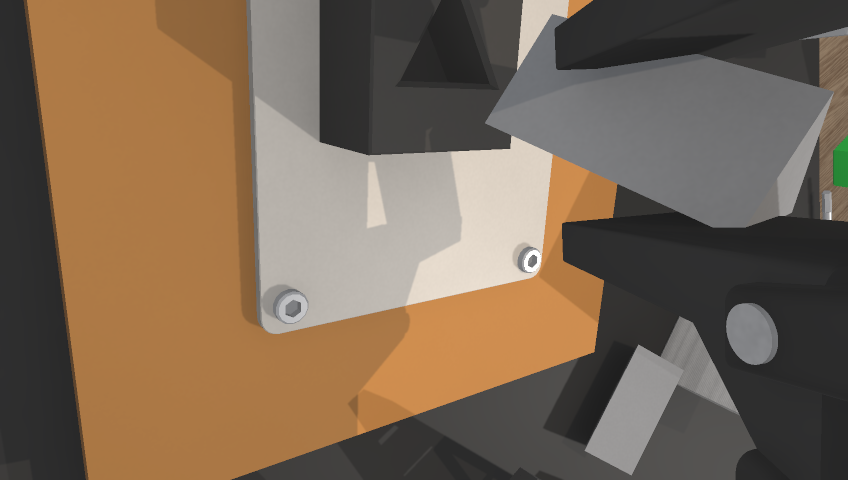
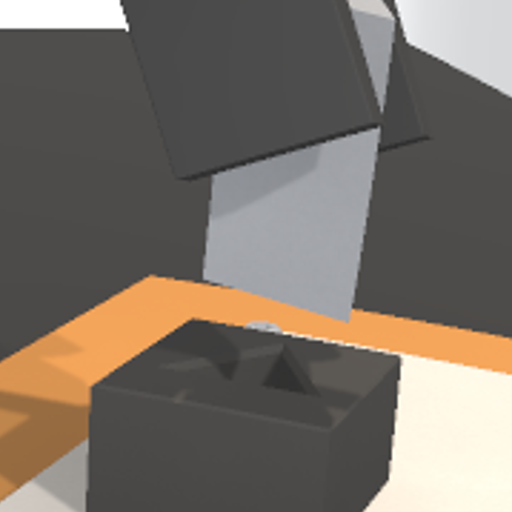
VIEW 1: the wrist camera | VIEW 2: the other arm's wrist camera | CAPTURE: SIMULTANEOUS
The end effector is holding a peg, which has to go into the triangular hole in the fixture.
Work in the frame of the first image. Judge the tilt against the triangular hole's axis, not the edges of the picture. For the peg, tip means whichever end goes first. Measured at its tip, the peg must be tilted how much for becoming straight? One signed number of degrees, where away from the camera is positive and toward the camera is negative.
+8°
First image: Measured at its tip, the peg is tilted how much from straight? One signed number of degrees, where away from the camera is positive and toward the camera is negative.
-8°
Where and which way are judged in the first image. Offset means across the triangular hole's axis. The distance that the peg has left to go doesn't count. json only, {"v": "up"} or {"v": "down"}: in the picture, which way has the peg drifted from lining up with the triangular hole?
{"v": "down"}
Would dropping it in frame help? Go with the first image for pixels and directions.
No
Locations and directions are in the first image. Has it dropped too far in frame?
Yes
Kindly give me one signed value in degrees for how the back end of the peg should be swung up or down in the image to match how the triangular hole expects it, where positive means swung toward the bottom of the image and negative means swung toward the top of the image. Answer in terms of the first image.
-14°
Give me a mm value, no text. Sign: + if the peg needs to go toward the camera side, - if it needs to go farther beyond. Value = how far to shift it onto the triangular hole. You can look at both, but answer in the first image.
5
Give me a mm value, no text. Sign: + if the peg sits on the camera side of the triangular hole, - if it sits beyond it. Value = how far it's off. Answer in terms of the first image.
-5
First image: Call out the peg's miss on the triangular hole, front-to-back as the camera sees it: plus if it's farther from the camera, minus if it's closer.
+5 mm
